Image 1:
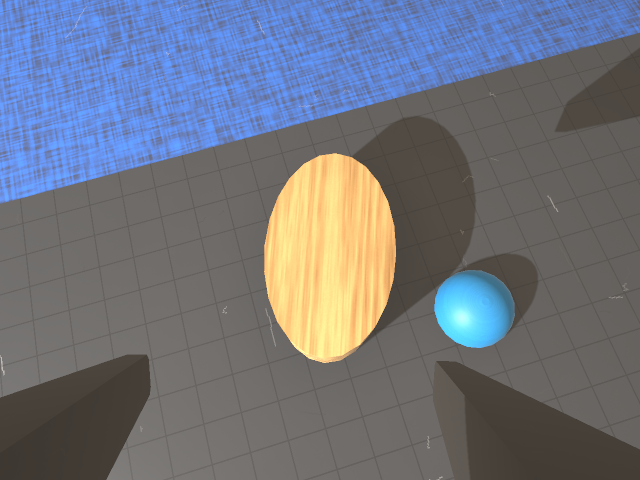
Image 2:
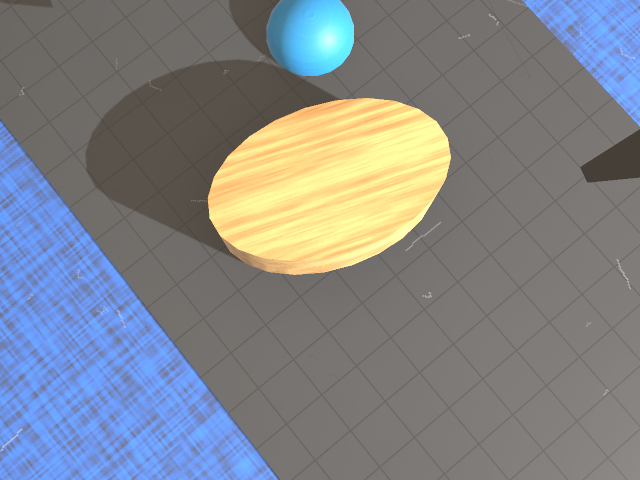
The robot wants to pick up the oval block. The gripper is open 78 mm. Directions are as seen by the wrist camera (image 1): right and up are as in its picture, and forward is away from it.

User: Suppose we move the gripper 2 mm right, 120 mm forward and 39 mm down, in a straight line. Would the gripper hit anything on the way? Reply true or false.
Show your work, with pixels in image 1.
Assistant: Path of the gripper's tip: [290, 376] to [308, 383]
Height above the table: 134 mm to 8 mm
Nothing is in the way.
Answer: false

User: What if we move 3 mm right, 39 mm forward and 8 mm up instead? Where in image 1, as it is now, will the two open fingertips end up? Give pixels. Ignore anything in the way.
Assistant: [196, 320] and [414, 325]

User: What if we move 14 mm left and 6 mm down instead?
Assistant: [98, 393] and [381, 399]

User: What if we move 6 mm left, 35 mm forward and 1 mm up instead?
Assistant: [169, 341] and [392, 345]

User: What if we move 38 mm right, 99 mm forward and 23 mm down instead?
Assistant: [301, 362] and [462, 365]
